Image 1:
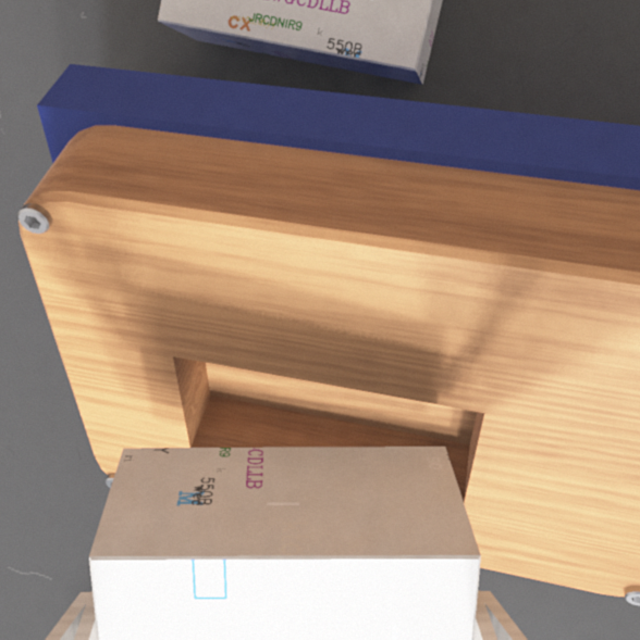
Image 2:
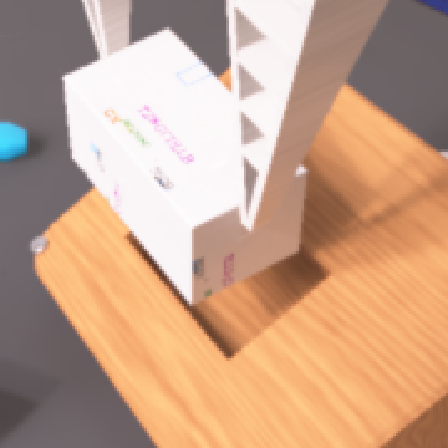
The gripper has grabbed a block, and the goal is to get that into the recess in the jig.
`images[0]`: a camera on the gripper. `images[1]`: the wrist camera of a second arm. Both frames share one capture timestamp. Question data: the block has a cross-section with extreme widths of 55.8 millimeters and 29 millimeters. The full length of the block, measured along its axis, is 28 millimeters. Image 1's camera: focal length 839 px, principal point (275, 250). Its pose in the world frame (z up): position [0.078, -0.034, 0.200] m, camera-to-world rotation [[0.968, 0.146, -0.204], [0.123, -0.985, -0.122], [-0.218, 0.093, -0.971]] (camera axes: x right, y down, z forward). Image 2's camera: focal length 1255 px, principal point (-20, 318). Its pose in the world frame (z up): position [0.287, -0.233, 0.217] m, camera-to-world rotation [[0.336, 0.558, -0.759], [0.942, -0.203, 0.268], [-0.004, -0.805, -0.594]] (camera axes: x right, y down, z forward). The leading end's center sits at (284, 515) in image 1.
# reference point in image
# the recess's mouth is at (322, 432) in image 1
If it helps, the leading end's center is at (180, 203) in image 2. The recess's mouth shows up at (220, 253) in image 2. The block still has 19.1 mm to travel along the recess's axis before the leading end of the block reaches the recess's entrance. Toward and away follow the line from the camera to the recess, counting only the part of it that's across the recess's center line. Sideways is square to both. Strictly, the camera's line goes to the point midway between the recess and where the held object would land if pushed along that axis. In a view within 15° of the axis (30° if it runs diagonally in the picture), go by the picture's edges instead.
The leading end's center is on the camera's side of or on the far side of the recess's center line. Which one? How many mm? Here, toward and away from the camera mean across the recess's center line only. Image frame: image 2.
Far side, 2.9 mm
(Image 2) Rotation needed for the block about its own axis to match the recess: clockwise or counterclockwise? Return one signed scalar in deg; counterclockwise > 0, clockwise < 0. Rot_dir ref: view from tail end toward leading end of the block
-2
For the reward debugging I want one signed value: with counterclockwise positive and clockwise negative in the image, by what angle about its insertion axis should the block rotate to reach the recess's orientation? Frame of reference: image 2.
-2°
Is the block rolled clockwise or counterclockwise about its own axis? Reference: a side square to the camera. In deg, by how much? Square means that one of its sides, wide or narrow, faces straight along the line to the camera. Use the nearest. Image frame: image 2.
Counterclockwise, 32 degrees
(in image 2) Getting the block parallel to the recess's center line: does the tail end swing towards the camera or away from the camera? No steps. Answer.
Away
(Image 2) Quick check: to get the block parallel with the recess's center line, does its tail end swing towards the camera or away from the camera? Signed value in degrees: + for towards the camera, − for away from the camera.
-14
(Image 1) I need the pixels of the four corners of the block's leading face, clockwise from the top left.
(123, 446), (444, 445), (435, 579), (134, 580)
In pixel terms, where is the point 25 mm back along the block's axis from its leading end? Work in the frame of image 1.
(285, 620)
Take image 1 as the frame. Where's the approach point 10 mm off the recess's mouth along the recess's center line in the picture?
(311, 476)
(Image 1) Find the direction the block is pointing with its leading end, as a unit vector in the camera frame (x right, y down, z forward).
[0.01, -0.34, 0.94]
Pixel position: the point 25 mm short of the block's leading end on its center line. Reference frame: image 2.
(179, 131)
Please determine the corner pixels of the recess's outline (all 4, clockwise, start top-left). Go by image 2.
(124, 236), (212, 159), (331, 274), (228, 361)
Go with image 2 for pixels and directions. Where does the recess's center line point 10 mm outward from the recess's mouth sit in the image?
(201, 231)
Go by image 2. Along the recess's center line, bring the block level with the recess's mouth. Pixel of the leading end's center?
(216, 246)
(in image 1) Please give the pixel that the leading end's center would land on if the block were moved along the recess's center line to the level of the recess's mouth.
(307, 428)
